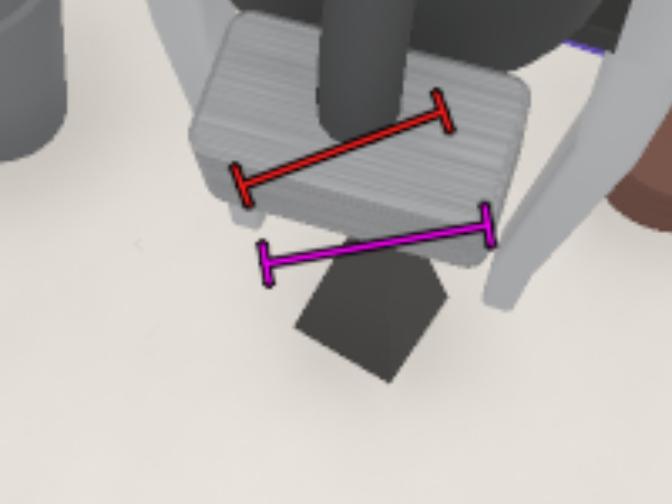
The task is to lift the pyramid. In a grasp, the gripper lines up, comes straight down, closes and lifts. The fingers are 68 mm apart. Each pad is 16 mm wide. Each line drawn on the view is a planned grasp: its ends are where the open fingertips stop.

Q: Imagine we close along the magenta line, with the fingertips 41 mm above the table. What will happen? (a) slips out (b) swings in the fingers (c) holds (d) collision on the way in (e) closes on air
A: c
